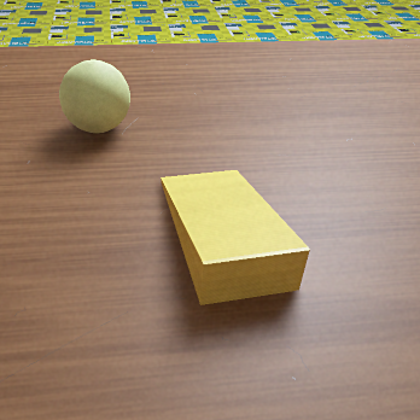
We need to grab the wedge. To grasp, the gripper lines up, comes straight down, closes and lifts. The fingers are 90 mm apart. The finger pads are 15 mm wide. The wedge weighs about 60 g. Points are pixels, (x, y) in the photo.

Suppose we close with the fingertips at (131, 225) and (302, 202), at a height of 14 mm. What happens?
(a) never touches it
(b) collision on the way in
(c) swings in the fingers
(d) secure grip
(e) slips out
d
